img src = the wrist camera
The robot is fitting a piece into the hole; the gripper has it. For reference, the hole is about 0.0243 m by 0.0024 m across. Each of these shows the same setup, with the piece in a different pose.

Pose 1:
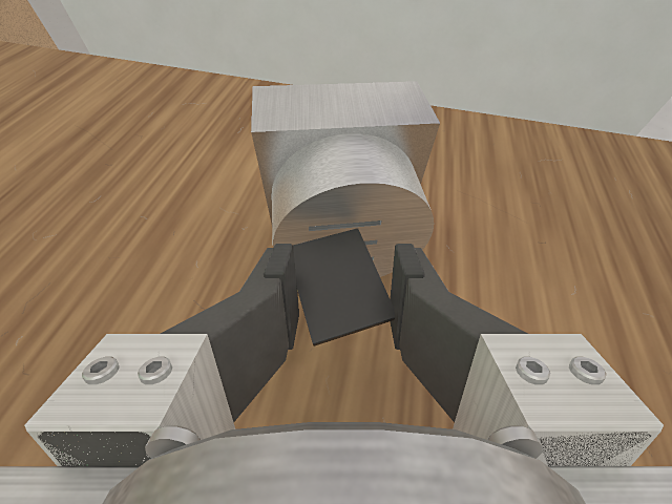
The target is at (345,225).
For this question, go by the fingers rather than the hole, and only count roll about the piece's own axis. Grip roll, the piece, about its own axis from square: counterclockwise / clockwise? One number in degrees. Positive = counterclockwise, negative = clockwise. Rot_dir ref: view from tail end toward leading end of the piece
-0.8
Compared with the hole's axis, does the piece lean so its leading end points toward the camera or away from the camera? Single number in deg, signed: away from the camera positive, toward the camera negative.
-3.4
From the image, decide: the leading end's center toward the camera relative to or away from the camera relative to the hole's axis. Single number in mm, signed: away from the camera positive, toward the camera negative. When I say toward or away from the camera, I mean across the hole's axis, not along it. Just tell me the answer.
-0.9
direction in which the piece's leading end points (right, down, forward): [-0.32, -0.80, 0.50]

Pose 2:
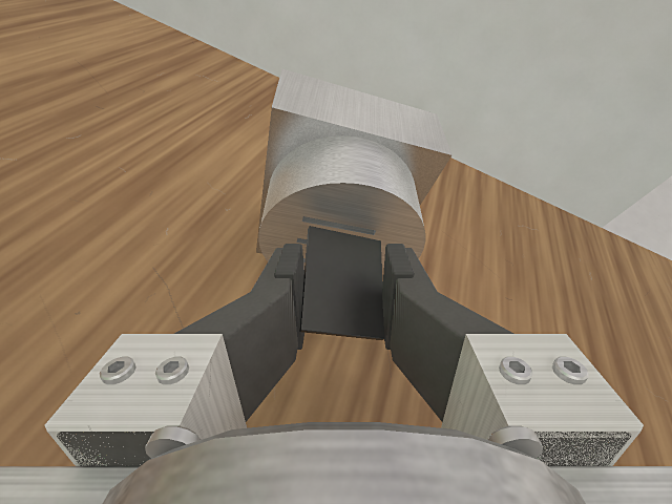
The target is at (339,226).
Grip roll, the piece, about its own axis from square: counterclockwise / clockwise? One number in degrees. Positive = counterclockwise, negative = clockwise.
-20.3
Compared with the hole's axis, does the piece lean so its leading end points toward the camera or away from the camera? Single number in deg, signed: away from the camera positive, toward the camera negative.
-10.2
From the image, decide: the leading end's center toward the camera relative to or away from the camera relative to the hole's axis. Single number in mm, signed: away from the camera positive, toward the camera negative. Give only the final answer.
0.6
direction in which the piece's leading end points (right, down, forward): [0.02, -0.88, 0.47]

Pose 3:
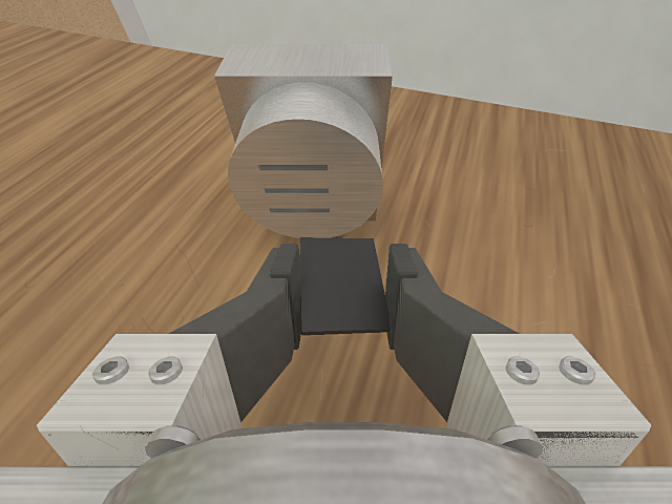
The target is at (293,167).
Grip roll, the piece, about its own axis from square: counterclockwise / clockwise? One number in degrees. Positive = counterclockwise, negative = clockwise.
-8.3
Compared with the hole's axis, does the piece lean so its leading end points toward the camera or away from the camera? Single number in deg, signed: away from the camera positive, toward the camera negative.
0.9
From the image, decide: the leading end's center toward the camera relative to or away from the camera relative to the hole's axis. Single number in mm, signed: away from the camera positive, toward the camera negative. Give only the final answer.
6.3
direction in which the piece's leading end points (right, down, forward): [-0.10, -0.79, 0.60]

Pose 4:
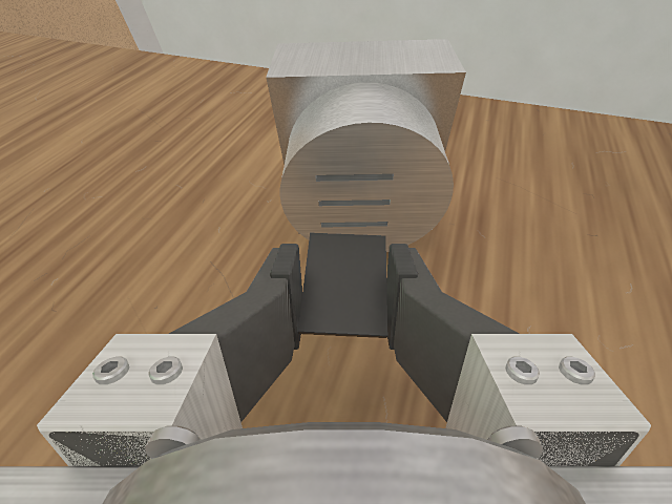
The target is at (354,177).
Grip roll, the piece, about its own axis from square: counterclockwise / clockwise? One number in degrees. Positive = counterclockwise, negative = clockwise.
0.2
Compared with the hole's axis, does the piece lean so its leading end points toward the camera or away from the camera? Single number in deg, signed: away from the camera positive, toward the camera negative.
-8.2
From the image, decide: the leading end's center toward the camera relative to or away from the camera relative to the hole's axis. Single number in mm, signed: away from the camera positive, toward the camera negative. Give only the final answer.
12.6
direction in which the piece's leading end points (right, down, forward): [0.05, -0.87, 0.50]

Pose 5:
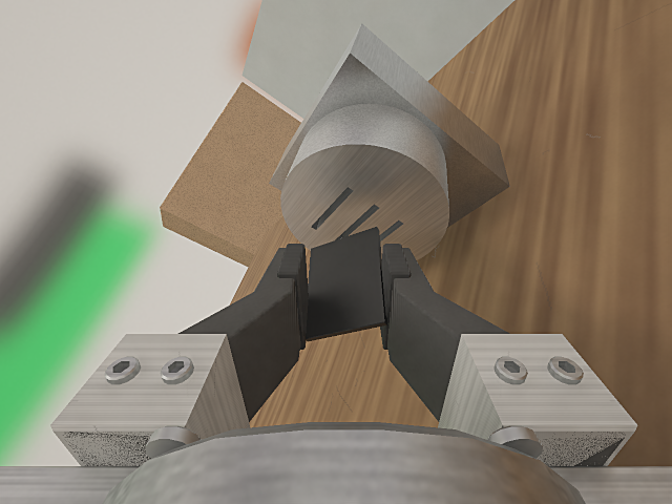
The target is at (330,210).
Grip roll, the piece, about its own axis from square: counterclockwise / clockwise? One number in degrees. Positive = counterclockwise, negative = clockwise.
27.6
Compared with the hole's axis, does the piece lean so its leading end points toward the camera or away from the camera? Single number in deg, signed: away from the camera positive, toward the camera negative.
-0.4
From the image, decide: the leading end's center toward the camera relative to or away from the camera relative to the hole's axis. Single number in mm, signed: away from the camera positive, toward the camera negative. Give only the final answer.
0.9
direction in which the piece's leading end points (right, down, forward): [0.00, -0.80, 0.60]

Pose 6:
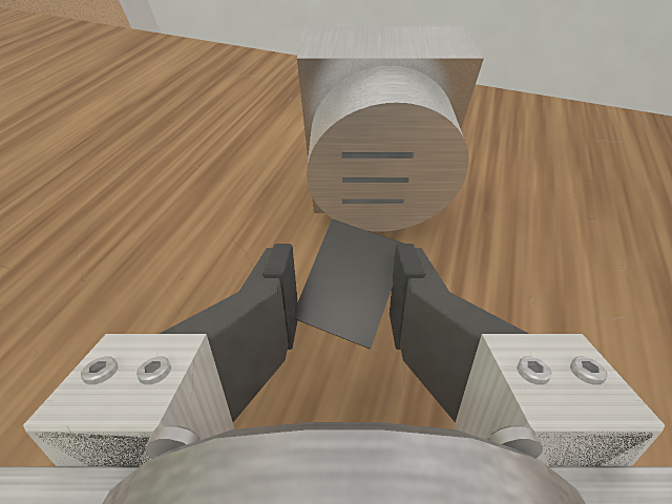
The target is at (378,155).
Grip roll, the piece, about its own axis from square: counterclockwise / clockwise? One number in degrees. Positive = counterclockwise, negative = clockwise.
4.4
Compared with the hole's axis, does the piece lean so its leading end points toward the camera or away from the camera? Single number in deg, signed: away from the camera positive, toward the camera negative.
-20.6
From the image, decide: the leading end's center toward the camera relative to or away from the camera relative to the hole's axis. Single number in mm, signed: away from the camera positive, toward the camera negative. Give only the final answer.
7.0
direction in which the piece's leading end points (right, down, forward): [0.36, -0.91, 0.21]

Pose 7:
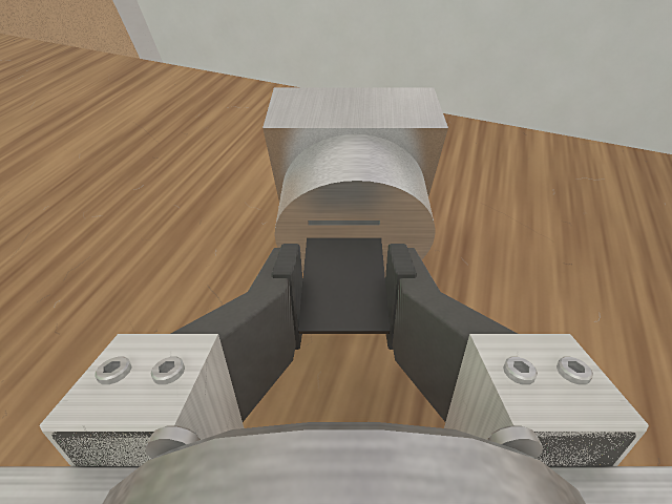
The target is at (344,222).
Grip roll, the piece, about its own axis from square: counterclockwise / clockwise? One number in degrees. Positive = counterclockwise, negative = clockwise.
0.0
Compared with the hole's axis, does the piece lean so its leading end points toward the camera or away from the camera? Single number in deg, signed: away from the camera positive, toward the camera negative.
0.0
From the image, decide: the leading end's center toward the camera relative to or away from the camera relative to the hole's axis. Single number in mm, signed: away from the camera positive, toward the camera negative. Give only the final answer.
0.0
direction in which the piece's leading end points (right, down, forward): [0.00, -0.80, 0.60]
